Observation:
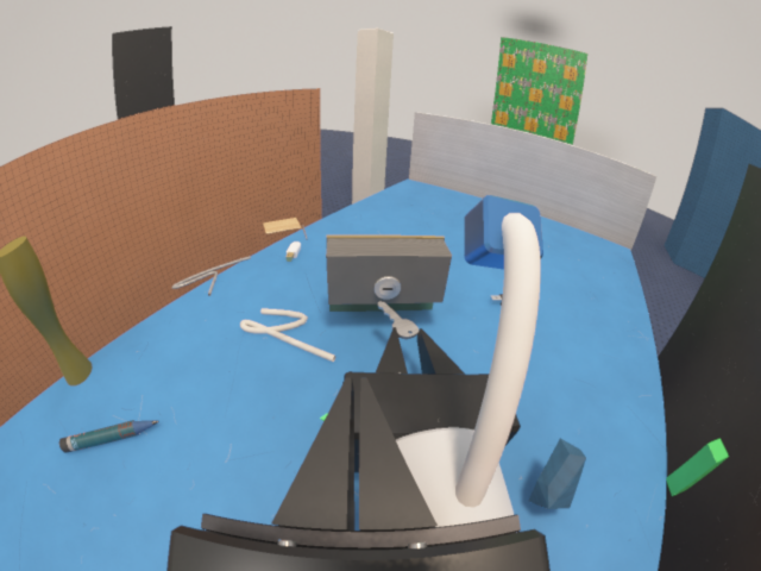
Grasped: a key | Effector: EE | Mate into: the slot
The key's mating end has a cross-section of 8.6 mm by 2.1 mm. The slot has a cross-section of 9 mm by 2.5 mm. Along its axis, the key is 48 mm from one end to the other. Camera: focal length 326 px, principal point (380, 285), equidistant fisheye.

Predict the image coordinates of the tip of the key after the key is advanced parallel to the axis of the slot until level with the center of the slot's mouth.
(378, 299)
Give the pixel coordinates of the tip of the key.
(378, 302)
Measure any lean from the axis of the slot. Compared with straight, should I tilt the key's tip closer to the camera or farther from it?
Farther from the camera.
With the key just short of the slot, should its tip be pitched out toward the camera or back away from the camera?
Back away from the camera
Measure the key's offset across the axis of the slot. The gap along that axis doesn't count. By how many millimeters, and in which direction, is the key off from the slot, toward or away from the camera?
10 mm away from the camera
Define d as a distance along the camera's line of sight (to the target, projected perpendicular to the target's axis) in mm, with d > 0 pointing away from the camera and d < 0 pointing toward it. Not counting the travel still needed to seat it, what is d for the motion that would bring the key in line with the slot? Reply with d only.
-10
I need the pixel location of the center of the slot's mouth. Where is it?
(387, 288)
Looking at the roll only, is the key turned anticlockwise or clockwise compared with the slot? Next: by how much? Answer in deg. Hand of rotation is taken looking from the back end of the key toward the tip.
Hard to tell from this view: somewhere between 33 degrees clockwise and 2 degrees anticlockwise. I'd look again from closer, or from another side.
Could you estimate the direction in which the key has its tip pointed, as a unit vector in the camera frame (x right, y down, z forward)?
[-0.56, -0.52, 0.65]
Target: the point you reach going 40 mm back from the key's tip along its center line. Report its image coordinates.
(406, 330)
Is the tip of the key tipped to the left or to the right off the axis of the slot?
Left
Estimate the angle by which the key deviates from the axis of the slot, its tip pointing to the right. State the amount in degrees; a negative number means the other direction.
-28
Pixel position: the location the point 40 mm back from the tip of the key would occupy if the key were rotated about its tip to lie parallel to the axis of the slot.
(383, 334)
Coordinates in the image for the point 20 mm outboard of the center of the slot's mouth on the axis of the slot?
(390, 303)
